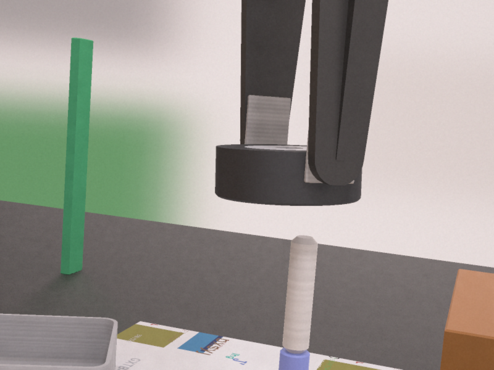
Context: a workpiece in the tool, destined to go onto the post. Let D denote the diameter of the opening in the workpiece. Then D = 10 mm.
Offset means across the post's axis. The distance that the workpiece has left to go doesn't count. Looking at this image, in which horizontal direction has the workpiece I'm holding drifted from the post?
To the left.
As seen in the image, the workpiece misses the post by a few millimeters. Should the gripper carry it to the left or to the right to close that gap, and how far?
To the right, 7.3 mm
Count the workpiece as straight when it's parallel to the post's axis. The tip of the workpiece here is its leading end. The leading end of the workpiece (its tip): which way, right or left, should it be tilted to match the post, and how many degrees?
Left, 3°
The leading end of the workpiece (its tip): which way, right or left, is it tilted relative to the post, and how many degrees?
Right, 3°
